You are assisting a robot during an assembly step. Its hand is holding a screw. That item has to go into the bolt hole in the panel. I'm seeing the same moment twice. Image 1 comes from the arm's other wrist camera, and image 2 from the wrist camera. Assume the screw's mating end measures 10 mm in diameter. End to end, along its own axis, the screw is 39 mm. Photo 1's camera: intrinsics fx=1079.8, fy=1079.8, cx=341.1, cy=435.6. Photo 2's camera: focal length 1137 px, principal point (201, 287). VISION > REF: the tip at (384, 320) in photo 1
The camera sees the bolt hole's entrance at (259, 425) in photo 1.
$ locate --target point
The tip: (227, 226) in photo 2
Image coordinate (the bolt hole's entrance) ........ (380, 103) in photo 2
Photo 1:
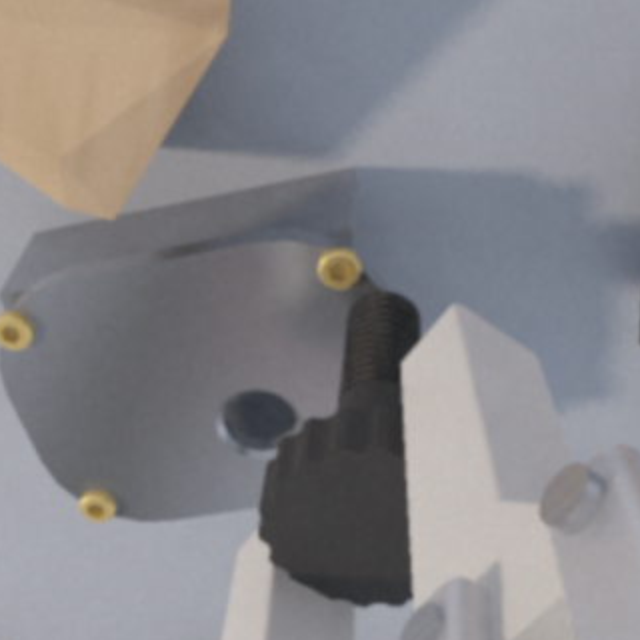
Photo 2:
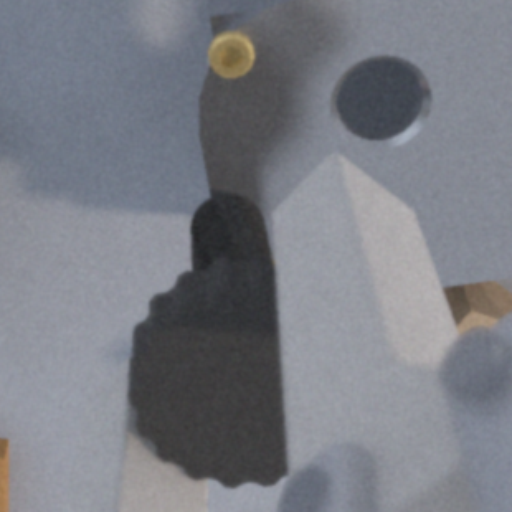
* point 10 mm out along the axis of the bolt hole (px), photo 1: (252, 469)
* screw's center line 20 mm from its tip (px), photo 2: (236, 301)
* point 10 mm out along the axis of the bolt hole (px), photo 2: (392, 138)
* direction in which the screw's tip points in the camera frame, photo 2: [-0.03, -0.48, 0.88]
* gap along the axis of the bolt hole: 0.5 mm
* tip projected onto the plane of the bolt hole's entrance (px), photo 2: (227, 224)
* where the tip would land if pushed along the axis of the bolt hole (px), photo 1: (384, 318)
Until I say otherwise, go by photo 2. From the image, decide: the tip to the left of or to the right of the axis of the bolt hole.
left
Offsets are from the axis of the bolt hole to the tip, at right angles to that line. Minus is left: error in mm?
-21.5 mm
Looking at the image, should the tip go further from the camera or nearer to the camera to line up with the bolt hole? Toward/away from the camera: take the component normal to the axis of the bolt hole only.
nearer
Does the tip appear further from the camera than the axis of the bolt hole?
yes
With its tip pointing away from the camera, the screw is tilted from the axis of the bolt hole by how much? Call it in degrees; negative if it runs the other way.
3
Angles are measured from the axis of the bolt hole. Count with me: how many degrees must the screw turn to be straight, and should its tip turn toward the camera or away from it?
3 degrees, toward the camera.
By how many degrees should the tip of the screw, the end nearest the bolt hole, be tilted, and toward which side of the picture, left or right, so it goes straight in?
3° to the right
